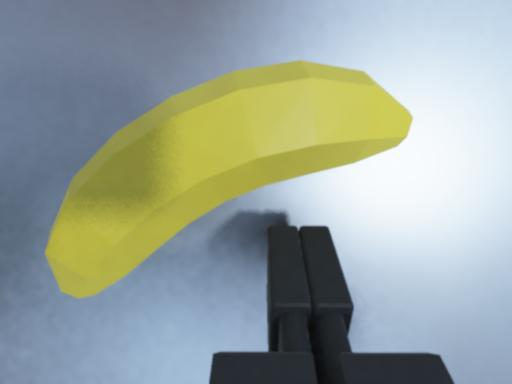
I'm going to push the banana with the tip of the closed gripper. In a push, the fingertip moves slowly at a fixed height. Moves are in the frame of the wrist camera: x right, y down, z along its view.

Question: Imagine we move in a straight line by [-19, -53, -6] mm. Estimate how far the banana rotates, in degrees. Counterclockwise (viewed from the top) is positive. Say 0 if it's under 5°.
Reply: 45

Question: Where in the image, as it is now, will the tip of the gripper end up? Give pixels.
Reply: [226, 64]

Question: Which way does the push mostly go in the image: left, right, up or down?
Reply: up

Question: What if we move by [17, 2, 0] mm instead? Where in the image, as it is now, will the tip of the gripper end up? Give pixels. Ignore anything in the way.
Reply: [355, 271]

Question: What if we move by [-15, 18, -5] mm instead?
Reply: [240, 337]
